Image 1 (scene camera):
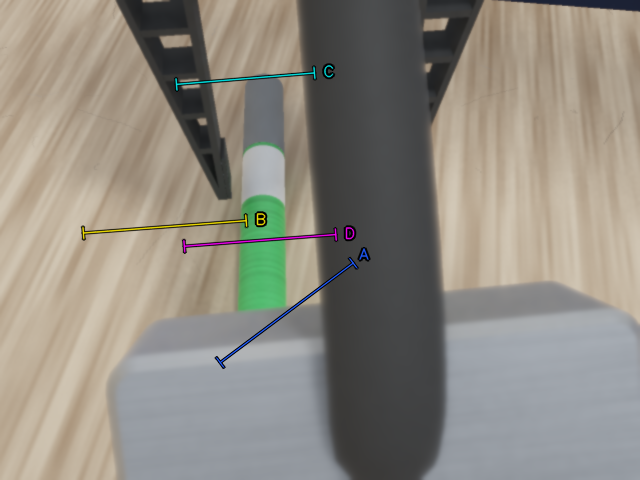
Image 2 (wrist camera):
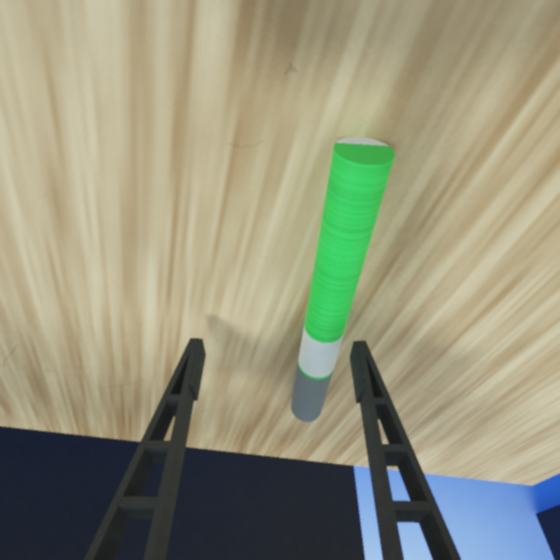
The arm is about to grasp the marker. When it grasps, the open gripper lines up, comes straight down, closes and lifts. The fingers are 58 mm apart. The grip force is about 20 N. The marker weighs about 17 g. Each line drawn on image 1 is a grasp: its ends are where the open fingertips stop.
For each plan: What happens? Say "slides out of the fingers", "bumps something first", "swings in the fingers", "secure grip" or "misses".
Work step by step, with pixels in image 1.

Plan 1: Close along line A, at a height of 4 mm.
Open fingertips: (220, 362) and (353, 263)
Way in: clear.
The fingers overlap it by 12 mm from their tips.
Width at the pads: 24 mm
Once gripped, the pads press on it head-on.
Weight: about 17 g
Center of mass: (263, 215), 45 mm horizontally from the middle of where it's gripped
The pads can hold that.
Answer: secure grip
